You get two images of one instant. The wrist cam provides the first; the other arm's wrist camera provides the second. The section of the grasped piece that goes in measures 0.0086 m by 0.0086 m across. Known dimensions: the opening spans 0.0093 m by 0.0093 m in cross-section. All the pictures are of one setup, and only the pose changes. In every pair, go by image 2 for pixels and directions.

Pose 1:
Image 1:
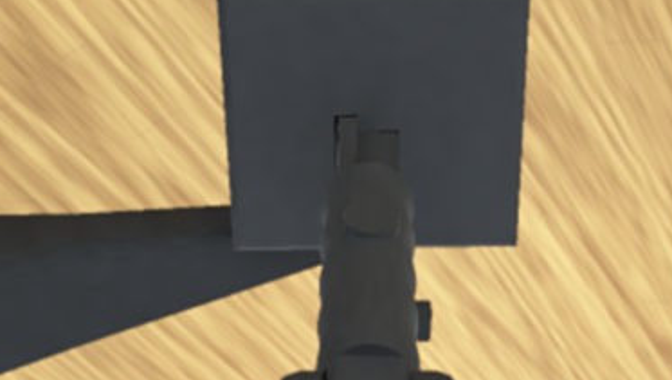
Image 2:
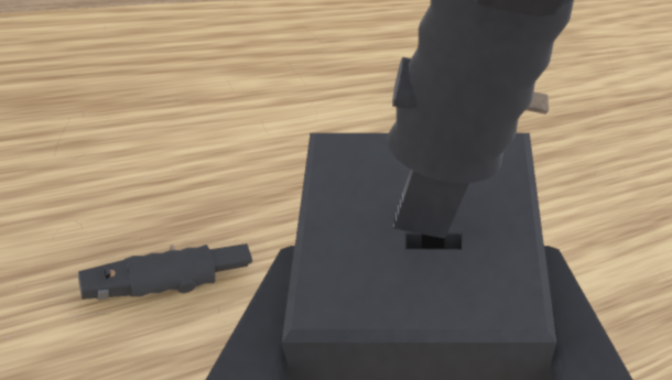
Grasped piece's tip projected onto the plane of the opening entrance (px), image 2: (420, 226)
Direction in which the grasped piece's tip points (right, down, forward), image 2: [-0.22, 0.64, 0.74]
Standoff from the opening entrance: 3.5 mm

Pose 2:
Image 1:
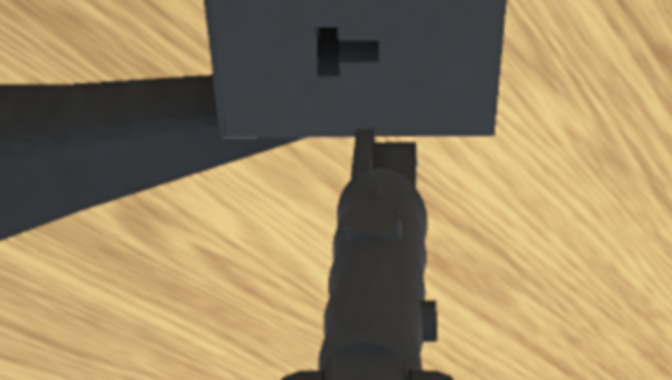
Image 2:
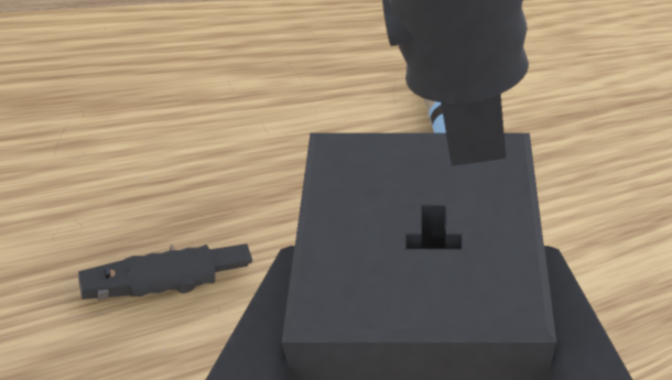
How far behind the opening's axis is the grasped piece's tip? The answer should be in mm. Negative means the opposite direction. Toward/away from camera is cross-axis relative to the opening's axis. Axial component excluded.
6.2
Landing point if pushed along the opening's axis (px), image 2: (471, 199)
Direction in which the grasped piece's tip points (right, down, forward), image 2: [0.13, 0.61, 0.78]
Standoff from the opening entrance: 14.5 mm

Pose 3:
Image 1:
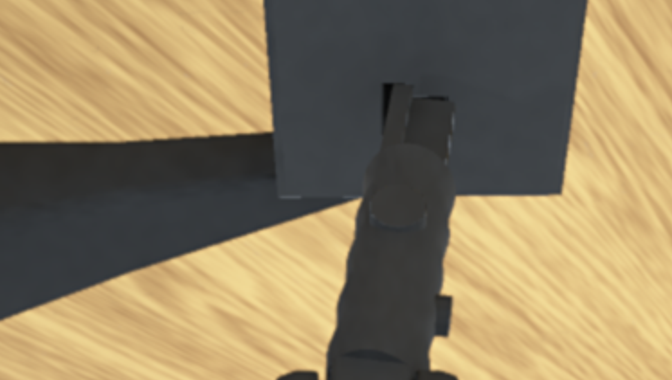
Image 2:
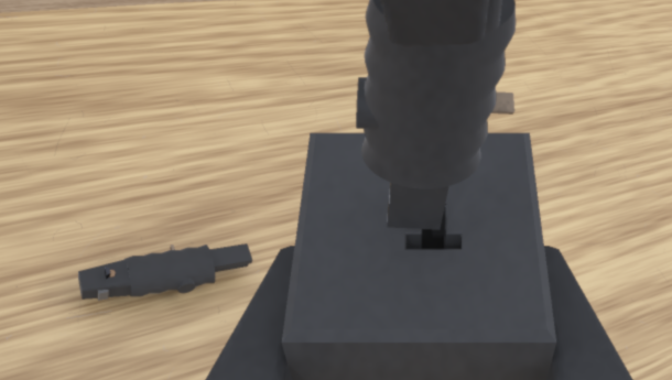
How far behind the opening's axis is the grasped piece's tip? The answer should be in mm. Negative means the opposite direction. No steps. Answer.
1.2
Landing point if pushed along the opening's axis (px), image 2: (413, 220)
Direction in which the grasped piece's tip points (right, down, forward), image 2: [-0.08, 0.54, 0.84]
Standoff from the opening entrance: 3.8 mm
